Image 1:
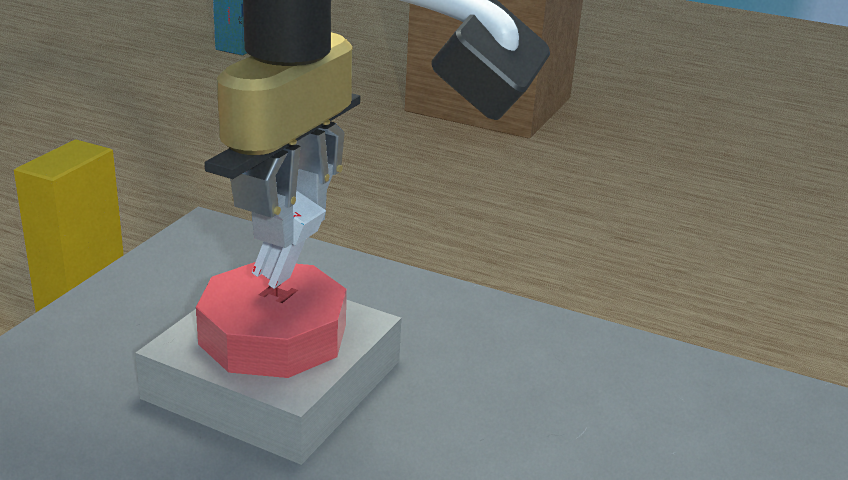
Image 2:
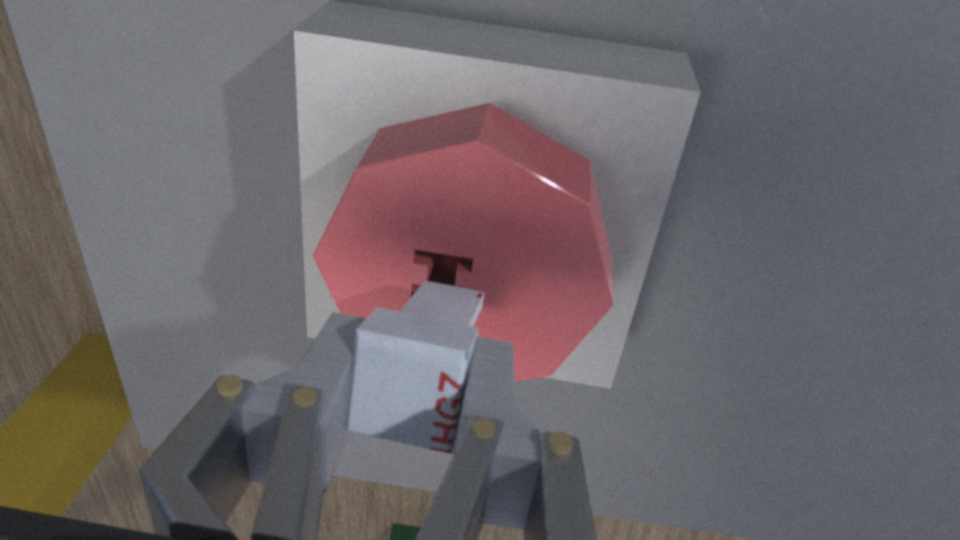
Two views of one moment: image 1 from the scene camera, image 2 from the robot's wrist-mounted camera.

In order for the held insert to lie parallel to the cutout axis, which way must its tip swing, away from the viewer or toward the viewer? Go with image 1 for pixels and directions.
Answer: toward

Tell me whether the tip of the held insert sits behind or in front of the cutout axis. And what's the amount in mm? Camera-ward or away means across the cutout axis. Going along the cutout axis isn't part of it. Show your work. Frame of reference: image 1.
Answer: Image 1: tip at [270, 276], cutout at [278, 292]
Image 2: tip at [451, 313], cutout at [441, 278]
Let g be the gap along the axis, d the offset away from image 1's camera, and s the offset to the right in image 1
s ≈ -4.6 mm
In image 1 it looks 9.9 mm out along the axis: 0.85 g + 0.53 d = 9.9
In image 2 it looks 5.6 mm across the axis (right is positive): -0.72 d - 0.69 s = 5.6
Solving: g = 13.7 mm, d = -3.4 mm
Answer: in front, 3.4 mm

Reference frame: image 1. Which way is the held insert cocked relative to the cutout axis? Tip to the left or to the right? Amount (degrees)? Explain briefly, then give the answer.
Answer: Tip at [270, 276]
50 mm back along its center line: [295, 212]
If it were straight, that would be at [268, 203]
The difference has a component of 26.8 px to the right
At about 1.73 px/mm, that's 26.8 / 1.73 = 15.5 mm
Its back end leans asin(15.5 / 50) = 18° that way, so its tip points to the left
Answer: left, 18°

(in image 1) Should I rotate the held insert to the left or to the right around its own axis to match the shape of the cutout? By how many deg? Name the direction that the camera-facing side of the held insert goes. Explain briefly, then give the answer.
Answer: Across its tip, its midline runs from [260, 269] to [280, 283]
Matched to the cutout, that would run from [260, 269] to [280, 283]
So it's rolled about 0°
Answer: 0°

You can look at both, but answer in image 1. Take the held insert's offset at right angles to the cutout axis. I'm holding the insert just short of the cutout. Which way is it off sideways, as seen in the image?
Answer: Left.
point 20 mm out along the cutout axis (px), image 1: [277, 264]
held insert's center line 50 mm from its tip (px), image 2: [409, 383]
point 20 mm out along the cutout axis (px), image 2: [429, 319]
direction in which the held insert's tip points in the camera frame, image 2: [0.15, -0.25, 0.96]
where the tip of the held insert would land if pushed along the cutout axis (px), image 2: [458, 286]
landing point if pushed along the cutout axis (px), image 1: [270, 295]

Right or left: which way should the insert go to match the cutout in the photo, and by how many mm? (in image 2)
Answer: Left, 5.6 mm

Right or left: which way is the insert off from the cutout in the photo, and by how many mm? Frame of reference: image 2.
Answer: Right, 5.6 mm

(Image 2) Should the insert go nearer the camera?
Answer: Yes

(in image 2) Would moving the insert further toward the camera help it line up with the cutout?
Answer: Yes
